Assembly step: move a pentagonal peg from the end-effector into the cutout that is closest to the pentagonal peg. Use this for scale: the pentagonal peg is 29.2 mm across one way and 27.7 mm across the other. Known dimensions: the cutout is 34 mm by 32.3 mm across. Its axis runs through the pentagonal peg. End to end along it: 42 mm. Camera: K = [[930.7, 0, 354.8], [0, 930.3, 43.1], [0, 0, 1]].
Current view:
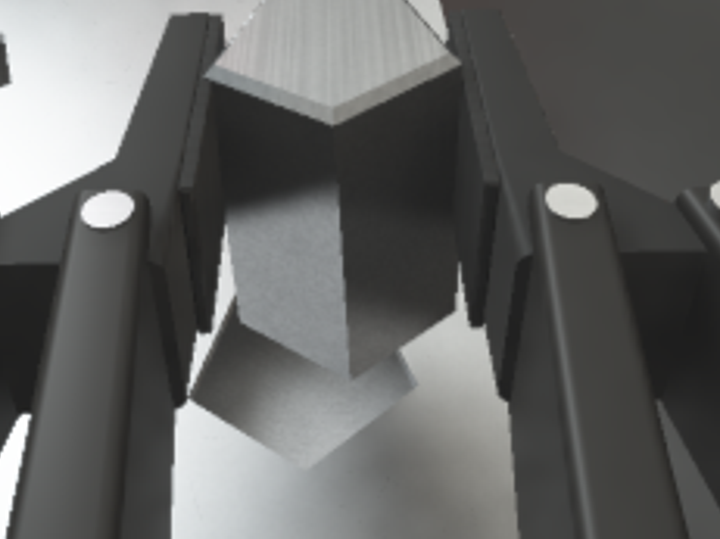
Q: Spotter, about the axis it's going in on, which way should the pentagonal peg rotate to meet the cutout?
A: Counterclockwise
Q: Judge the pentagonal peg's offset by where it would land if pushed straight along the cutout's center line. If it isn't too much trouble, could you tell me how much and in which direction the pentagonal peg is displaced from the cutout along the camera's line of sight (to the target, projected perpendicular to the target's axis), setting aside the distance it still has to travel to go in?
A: 2.5 mm toward the camera
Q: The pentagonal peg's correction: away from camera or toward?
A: Away from the camera.
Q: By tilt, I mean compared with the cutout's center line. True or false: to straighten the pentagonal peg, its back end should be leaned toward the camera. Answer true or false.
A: true
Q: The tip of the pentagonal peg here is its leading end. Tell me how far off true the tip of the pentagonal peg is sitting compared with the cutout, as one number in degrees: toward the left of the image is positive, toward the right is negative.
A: -2°
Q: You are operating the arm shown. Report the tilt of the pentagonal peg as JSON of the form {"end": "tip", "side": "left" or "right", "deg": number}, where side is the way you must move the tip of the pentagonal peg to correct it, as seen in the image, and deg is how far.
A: {"end": "tip", "side": "left", "deg": 2}
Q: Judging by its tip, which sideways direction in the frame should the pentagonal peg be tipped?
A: Left
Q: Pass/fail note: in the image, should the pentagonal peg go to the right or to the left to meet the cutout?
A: To the left
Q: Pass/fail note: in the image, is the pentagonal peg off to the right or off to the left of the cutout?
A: Off to the right
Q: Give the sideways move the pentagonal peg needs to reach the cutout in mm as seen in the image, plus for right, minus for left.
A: -6.8 mm
